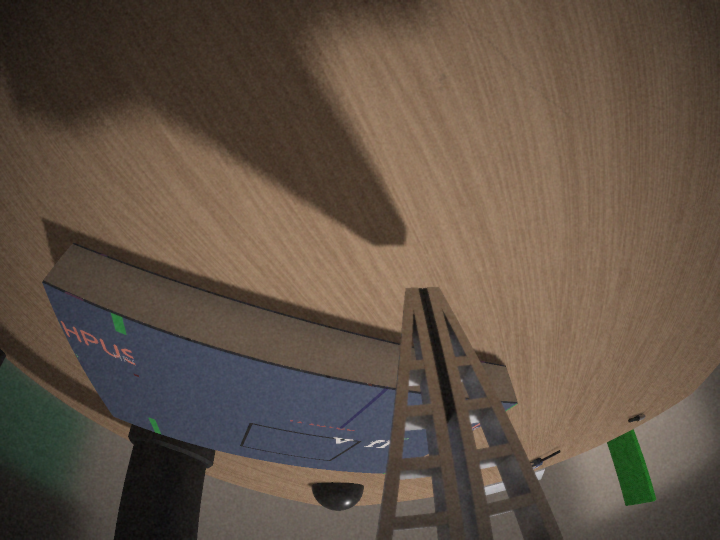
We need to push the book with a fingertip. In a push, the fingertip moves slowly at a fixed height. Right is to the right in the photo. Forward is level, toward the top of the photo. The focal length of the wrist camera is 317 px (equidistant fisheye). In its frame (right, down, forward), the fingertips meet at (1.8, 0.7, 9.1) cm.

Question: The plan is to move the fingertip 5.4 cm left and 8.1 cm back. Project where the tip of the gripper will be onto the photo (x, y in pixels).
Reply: (286, 409)

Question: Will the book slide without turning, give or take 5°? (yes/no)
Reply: yes

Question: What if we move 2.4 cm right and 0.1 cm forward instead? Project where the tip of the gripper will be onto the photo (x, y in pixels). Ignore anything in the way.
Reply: (495, 290)
